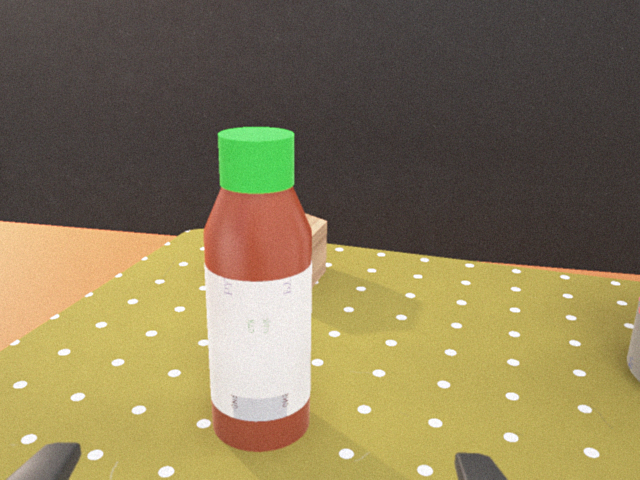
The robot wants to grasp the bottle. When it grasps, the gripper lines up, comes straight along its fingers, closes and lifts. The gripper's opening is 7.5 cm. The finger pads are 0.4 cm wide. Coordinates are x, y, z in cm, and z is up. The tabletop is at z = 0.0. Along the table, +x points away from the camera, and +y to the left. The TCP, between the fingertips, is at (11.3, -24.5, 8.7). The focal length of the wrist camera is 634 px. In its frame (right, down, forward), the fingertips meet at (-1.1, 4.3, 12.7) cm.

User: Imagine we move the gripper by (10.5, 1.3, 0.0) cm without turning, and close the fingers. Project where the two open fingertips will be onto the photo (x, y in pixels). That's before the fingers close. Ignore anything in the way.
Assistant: (147, 257) and (358, 262)

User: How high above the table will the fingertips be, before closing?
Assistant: 8.7 cm

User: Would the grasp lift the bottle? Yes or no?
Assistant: No
